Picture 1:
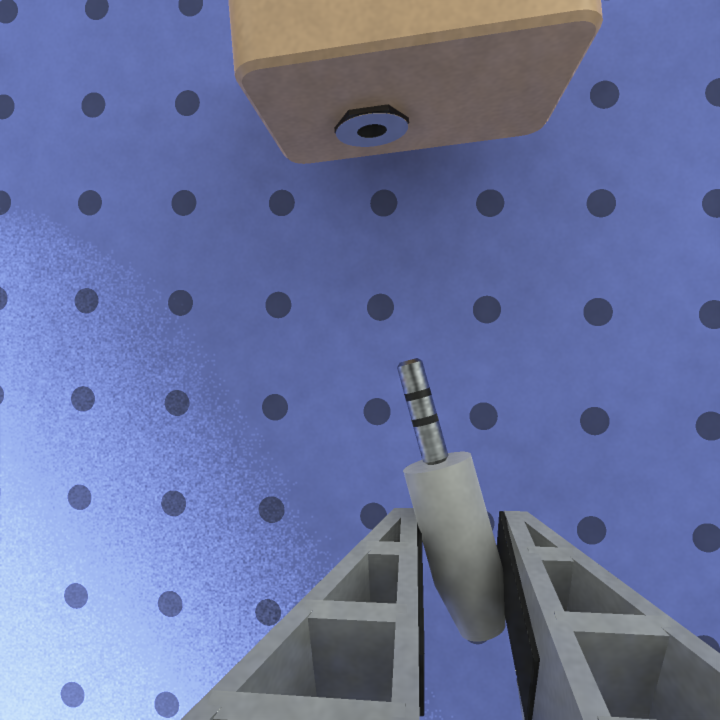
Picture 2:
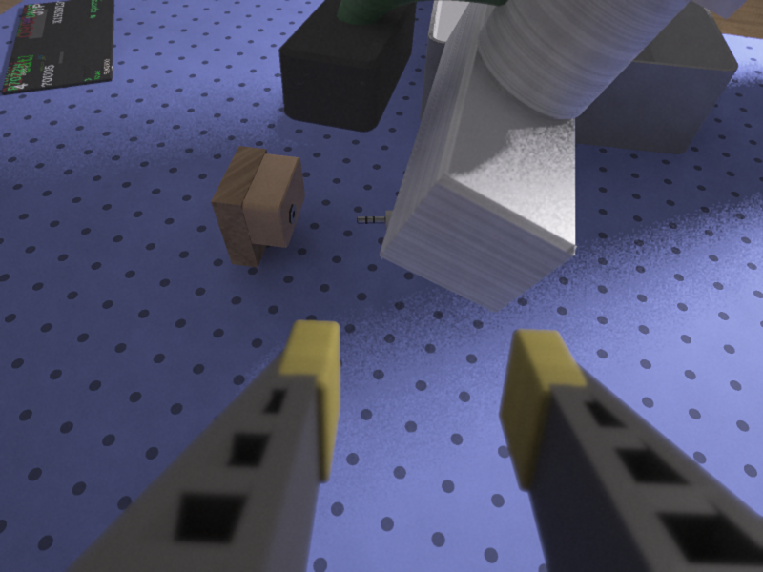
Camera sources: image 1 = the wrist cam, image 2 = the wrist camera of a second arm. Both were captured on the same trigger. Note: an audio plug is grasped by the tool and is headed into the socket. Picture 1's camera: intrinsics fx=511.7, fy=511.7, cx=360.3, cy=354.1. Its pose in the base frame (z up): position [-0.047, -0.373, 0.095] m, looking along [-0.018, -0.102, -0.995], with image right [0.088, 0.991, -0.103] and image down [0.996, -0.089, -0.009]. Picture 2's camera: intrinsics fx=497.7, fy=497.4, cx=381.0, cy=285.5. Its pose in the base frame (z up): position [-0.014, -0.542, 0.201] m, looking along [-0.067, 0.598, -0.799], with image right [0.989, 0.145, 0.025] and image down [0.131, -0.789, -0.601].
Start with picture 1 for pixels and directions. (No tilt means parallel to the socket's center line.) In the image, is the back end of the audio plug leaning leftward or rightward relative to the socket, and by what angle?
Rightward, 10°
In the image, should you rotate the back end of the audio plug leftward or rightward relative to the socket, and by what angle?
Leftward, 10°
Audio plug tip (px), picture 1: (408, 360)
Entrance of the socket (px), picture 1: (371, 130)
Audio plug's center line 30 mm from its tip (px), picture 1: (469, 580)
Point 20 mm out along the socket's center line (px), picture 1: (385, 279)
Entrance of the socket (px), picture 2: (293, 214)
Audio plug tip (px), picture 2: (356, 220)
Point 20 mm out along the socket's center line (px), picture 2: (333, 219)
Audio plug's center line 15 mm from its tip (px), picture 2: (387, 219)
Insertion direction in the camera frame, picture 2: [-0.99, -0.13, 0.07]
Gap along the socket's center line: 30.9 mm
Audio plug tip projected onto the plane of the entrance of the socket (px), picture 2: (294, 212)
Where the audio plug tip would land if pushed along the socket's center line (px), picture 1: (387, 131)
